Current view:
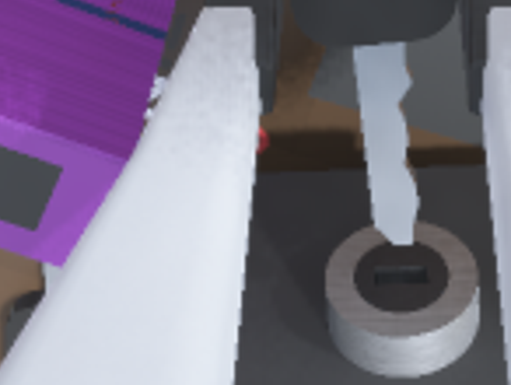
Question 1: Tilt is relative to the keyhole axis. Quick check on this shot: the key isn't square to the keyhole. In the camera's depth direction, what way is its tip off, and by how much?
Toward the camera, 10°
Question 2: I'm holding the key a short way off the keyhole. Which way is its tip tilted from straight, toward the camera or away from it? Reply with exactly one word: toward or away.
toward
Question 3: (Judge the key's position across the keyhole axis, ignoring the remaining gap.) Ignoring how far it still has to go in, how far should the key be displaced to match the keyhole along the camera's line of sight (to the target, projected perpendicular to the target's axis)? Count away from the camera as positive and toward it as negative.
+4.1 mm
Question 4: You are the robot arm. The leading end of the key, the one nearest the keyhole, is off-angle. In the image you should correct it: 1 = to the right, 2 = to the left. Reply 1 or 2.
2
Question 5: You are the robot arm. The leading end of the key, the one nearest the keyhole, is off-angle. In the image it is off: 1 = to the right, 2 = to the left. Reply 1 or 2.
1
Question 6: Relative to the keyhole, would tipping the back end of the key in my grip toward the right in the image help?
Yes
